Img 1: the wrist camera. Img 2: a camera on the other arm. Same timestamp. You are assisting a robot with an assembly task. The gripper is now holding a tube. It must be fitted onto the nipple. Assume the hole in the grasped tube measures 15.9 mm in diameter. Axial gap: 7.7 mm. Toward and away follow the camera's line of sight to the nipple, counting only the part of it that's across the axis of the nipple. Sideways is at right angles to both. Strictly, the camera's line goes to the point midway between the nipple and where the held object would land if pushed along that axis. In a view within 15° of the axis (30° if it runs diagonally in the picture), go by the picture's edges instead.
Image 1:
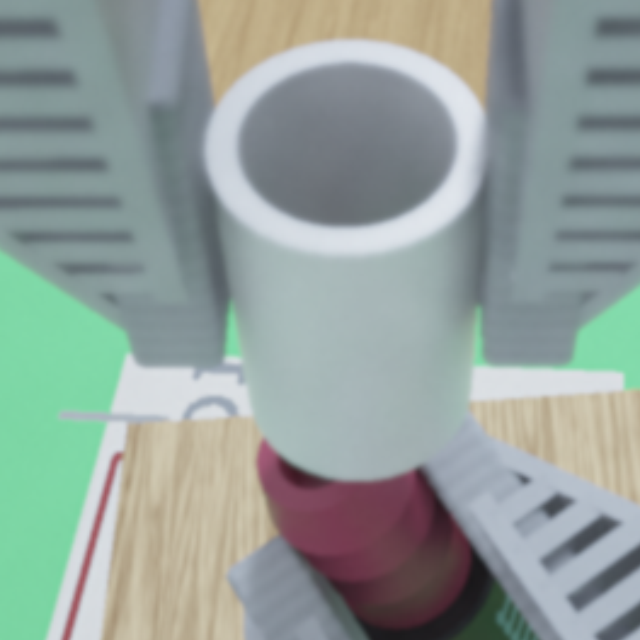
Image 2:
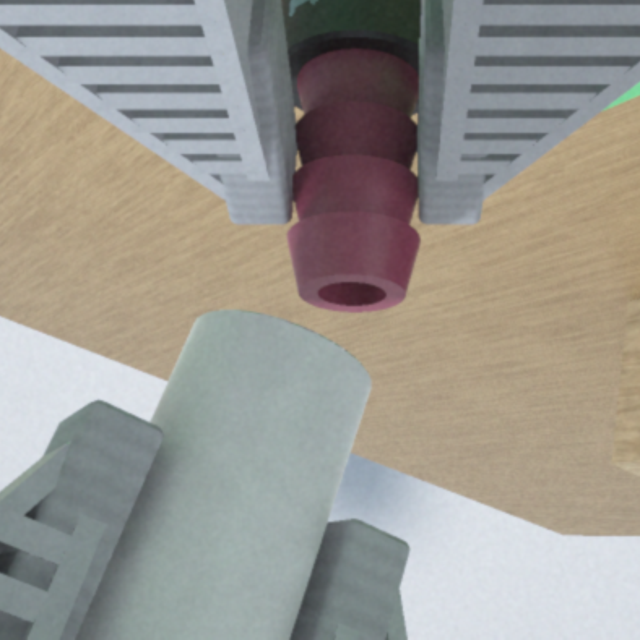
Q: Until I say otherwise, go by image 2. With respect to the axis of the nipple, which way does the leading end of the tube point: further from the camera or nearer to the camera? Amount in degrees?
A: Further, 4.7 degrees
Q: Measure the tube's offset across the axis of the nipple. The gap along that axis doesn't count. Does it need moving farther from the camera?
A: Yes.
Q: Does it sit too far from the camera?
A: No.
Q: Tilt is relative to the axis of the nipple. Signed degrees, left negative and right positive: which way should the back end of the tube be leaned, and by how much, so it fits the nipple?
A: +16.3°
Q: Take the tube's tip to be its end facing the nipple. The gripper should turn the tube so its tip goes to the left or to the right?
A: So the tip goes to the left.
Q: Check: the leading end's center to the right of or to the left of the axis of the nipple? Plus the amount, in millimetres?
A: Left, 7 mm
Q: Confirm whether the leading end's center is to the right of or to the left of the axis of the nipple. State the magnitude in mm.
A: Left, 7 mm
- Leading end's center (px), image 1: (360, 382)
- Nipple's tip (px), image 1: (315, 451)
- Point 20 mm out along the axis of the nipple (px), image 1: (233, 349)
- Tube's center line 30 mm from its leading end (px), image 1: (348, 161)
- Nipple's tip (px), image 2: (351, 294)
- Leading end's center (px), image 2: (283, 355)
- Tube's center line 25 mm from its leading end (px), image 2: (190, 594)
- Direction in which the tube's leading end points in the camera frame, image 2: [0.29, -0.80, 0.53]
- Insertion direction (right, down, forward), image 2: [0.01, -0.89, 0.46]
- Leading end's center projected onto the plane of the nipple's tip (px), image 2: (287, 288)
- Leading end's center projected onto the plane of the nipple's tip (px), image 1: (385, 420)
